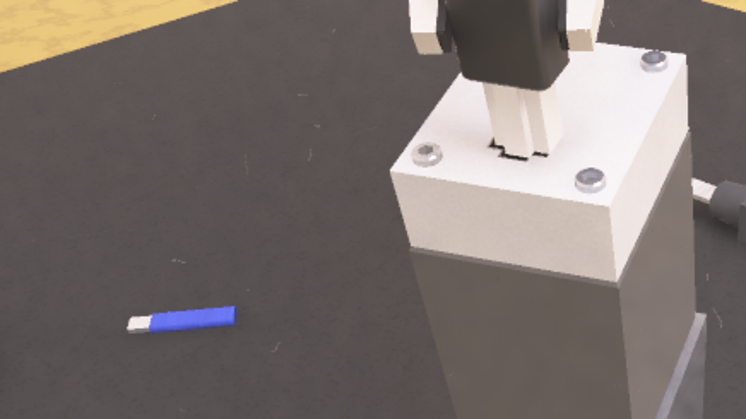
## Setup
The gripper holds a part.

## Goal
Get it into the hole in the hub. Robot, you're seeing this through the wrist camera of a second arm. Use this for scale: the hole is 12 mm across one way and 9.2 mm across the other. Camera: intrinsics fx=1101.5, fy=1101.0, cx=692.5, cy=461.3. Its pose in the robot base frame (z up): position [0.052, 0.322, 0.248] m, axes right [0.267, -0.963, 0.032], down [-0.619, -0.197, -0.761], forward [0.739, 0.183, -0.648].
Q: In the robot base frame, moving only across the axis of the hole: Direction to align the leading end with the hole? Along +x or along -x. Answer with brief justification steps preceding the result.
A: Move right ≈ -1.3 mm, along [0.44, -0.90, 0.09]
Move farther from the camera ≈ 2.5 mm, along [0.88, 0.44, 0.18]
x: -1.3 × 0.44 + 2.5 × 0.88 = 1.6 mm
Answer: +x
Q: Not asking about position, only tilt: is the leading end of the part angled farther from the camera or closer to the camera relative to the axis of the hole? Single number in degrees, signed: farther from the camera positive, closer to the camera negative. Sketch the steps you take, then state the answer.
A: If it were straight, the part would be seen about 55° from end-on
It's seen about 57° from end-on
Its rear end leans 57 - 55 = 2° farther from the camera, so its leading end points closer to the camera
Answer: -2
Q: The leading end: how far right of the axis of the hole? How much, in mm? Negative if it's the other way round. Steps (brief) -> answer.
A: Leading end at [529, 140], hole at [523, 141]
Gap along the axis ≈ 1.6 mm
Pushed straight in, it lands at [531, 147]
Its miss has a component of 6.6 px right
Scale that way ≈ 5.1 px/mm
Offset = 6.6 / 5.1 = 1.3 mm
Answer: 1.3
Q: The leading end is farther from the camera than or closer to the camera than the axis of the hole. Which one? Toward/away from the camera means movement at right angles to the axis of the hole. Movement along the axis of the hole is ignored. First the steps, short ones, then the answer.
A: Leading end at [529, 140], hole at [523, 141]
Gap along the axis ≈ 1.6 mm
Pushed straight in, it lands at [531, 147]
Its miss has a component of 7.4 px closer to the camera
Scale that way ≈ 3.02 px/mm
Offset = 7.4 / 3.02 = 2.5 mm
Answer: Closer
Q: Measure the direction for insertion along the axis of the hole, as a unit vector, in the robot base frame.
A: [0.20, 0.00, -0.98]
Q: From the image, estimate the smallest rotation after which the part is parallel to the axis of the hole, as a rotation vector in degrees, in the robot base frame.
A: [2, -1, 0]
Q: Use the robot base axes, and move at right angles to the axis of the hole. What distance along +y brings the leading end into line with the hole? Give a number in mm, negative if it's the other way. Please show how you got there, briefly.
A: Move right ≈ -1.3 mm, along [0.44, -0.90, 0.09]
Move farther from the camera ≈ 2.5 mm, along [0.88, 0.44, 0.18]
y: -1.3 × -0.9 + 2.5 × 0.44 = 2.3 mm
Answer: 2.3
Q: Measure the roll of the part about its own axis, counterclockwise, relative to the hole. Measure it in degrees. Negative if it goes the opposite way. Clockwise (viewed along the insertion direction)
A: -4
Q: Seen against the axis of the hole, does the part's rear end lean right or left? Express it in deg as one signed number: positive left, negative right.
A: 1
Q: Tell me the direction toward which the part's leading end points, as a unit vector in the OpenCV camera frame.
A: [0.05, 0.64, 0.77]
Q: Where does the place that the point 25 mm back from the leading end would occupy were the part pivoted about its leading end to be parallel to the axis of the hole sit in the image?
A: [510, 20]
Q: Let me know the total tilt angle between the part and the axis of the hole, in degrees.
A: 2°
